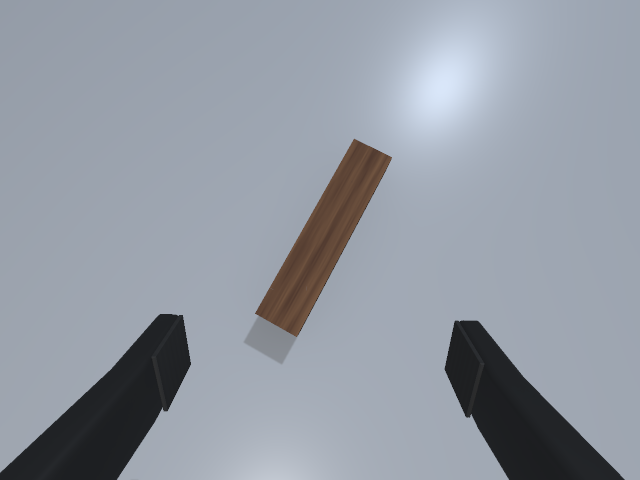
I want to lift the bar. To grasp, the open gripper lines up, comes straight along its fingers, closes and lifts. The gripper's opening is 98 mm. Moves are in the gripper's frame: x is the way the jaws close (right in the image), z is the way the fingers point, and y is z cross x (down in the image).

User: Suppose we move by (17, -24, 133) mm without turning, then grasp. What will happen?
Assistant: It's held firmly, and lifts cleanly.

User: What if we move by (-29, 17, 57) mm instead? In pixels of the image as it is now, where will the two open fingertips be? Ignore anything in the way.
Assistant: (177, 294) and (355, 298)

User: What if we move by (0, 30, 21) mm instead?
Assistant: (213, 361) and (422, 365)

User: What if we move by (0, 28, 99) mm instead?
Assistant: (247, 277) and (391, 280)

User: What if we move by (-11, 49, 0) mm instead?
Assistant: (177, 431) and (404, 436)

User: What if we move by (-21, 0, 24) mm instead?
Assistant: (160, 303) and (382, 307)

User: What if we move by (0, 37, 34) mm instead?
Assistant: (221, 354) and (414, 358)

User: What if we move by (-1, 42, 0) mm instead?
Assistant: (197, 419) and (429, 424)

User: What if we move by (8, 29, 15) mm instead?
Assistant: (226, 370) and (444, 374)
